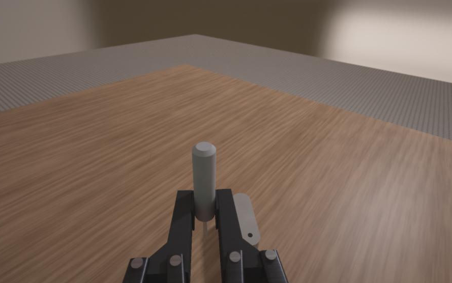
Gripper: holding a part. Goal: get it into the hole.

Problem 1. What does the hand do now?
Shift the part 29 mm to the right and 9 mm away from the viewer. Then slide it straight in.
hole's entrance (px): (250, 235)
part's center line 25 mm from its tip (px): (205, 215)
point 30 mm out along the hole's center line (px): (254, 204)
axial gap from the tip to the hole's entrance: 2 mm
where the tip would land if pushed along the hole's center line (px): (205, 243)
